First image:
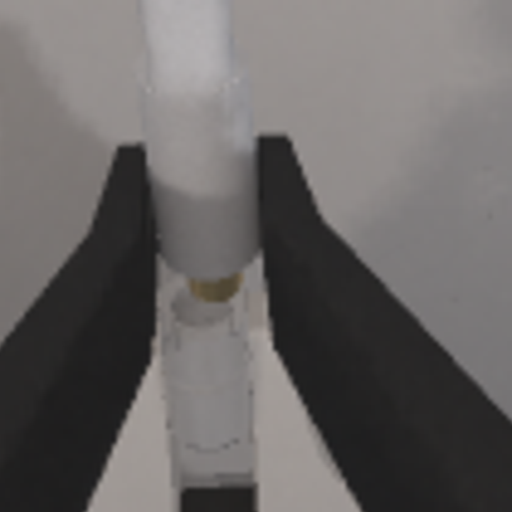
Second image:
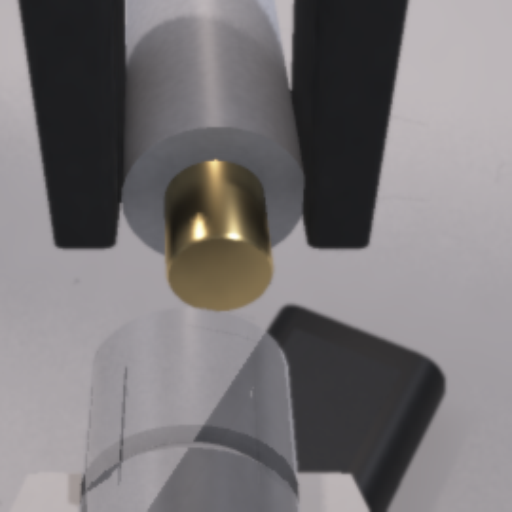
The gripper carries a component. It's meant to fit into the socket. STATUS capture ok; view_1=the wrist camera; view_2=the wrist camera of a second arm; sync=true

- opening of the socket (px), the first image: (202, 304)
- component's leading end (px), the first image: (215, 282)
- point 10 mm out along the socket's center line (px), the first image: (198, 251)
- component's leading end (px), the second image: (220, 275)
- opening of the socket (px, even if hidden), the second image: (189, 377)
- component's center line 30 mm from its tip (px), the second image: (202, 35)
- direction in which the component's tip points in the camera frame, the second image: [0.03, 0.54, -0.84]
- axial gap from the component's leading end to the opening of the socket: 7 mm
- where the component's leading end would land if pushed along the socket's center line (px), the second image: (222, 350)
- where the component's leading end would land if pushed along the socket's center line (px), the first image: (217, 317)
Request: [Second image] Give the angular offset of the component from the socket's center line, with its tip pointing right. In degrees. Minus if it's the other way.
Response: 2
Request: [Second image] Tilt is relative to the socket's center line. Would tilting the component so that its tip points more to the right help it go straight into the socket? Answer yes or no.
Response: no
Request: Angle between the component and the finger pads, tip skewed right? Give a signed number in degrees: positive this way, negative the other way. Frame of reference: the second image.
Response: 2
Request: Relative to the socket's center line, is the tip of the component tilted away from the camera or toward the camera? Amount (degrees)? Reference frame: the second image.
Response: away, 1 deg
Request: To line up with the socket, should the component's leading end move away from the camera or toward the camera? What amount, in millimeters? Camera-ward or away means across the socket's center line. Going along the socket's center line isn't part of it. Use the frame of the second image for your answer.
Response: away, 3 mm
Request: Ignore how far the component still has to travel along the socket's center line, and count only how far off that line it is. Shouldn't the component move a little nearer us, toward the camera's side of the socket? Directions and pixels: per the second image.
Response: No
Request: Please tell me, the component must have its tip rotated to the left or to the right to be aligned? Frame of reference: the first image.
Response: To the left.
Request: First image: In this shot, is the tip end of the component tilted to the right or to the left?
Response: It's tilted to the right.
